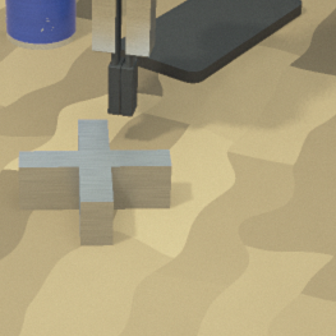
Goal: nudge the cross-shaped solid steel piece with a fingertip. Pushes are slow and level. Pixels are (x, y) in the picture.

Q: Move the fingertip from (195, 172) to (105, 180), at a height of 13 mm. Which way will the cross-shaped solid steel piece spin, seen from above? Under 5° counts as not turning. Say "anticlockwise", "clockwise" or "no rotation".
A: no rotation
